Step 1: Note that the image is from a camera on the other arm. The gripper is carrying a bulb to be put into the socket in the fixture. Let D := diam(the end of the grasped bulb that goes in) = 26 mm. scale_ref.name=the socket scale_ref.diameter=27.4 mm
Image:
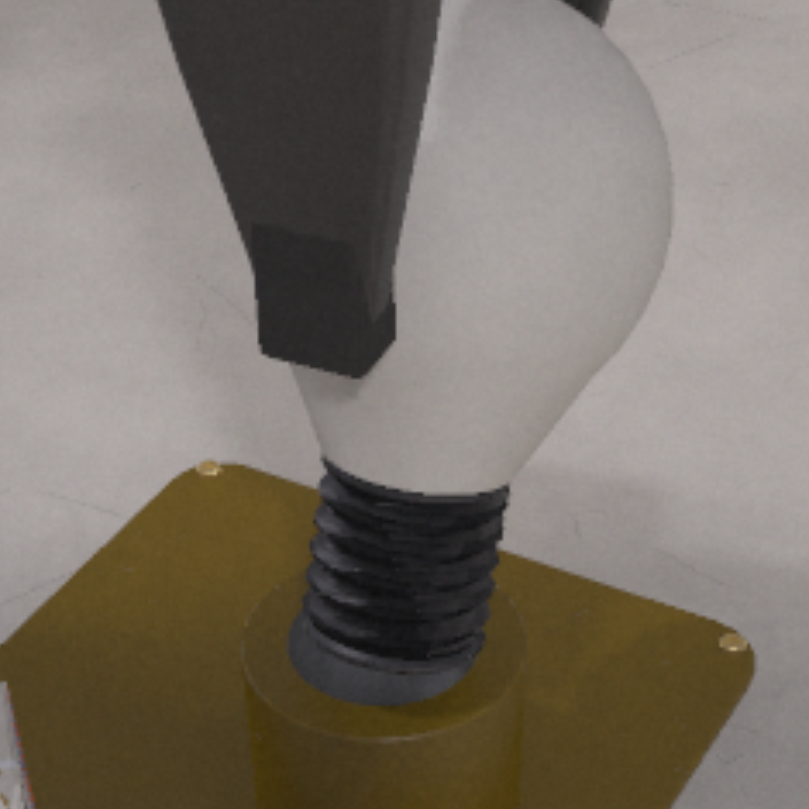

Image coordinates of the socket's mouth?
(383, 639)
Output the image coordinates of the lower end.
(391, 634)
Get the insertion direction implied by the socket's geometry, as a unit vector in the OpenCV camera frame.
[0.05, 0.67, 0.74]
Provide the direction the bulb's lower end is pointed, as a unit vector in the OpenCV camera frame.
[-0.11, 0.84, 0.53]
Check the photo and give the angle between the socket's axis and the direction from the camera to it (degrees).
48.7 degrees
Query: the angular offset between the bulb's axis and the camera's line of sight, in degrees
64.6 degrees
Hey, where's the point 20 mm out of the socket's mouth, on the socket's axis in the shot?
(380, 526)
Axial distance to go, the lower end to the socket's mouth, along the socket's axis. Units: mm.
4.7 mm
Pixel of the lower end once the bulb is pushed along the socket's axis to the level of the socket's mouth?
(391, 660)
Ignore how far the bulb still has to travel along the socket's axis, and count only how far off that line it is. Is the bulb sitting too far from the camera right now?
No
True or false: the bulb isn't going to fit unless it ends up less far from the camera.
False
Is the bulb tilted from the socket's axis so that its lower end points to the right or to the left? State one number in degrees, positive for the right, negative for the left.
-9.0
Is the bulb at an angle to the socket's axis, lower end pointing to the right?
no
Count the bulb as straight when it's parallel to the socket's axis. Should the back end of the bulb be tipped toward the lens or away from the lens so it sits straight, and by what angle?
Toward the lens, 15.5°
